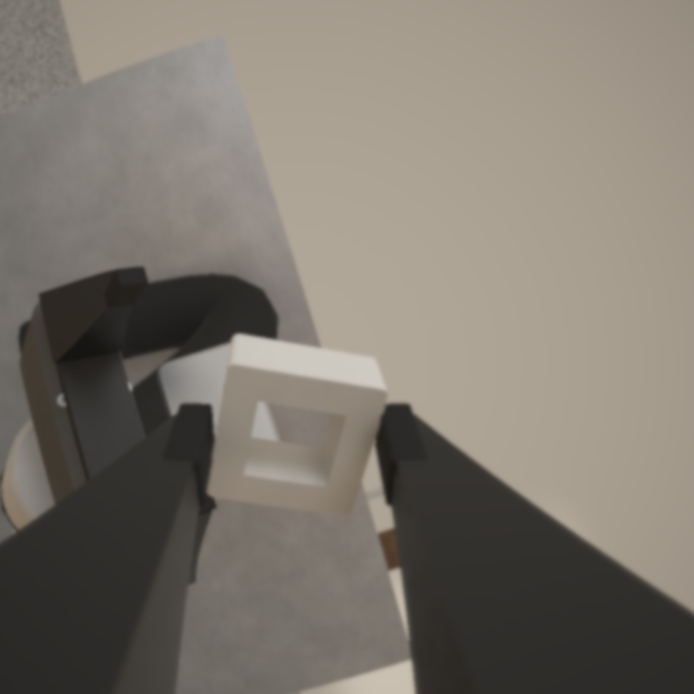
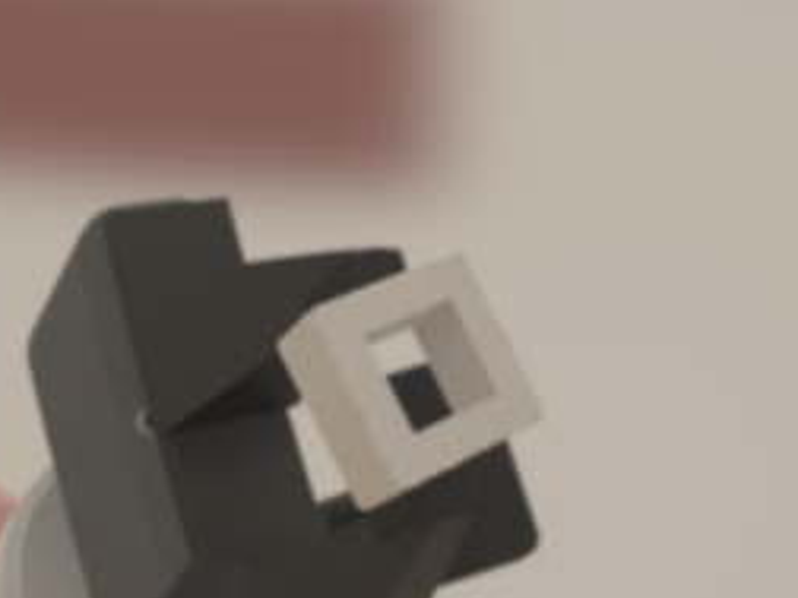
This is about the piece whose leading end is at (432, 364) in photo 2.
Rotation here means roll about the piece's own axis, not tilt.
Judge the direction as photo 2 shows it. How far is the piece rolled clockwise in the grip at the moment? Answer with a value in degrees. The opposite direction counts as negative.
-11
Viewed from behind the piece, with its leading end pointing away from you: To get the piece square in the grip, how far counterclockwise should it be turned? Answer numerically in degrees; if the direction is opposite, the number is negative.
11
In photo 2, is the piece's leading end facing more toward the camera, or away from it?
toward
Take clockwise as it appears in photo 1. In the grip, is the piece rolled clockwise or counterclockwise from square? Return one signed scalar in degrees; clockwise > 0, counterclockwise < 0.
11
